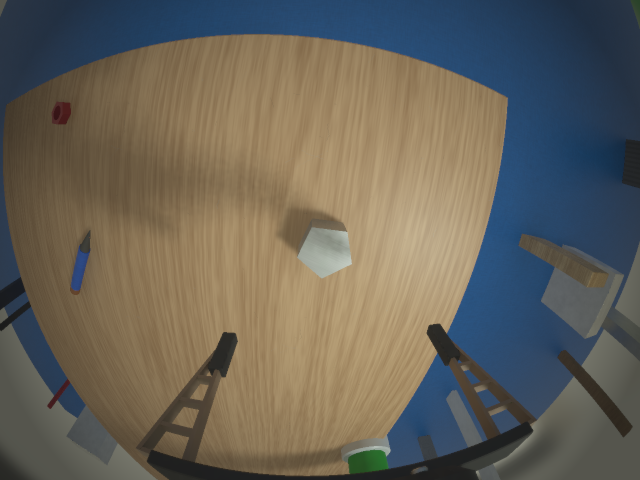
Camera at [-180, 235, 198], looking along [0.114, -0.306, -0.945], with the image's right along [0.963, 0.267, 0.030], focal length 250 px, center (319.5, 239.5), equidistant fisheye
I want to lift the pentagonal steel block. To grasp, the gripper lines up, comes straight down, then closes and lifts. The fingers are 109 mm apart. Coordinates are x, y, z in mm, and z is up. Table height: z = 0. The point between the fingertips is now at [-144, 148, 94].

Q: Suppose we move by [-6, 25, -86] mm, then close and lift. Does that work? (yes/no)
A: yes

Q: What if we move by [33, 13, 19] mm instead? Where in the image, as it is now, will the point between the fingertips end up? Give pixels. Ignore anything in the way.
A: [407, 350]

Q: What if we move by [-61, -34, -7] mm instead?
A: [225, 347]

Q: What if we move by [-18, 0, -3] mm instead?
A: [302, 328]
